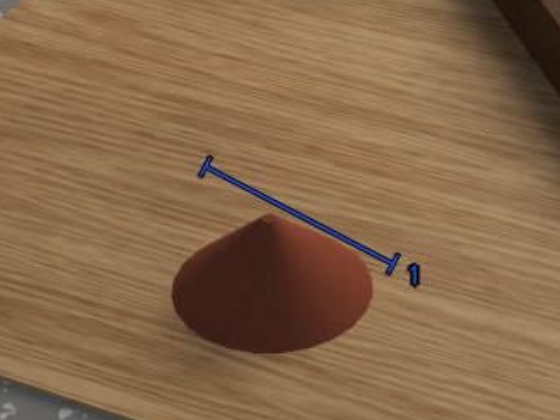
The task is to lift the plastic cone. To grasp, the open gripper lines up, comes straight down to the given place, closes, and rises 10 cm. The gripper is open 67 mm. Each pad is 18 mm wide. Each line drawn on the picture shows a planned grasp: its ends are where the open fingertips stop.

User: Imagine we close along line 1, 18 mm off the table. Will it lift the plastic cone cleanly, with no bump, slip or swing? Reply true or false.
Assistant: false
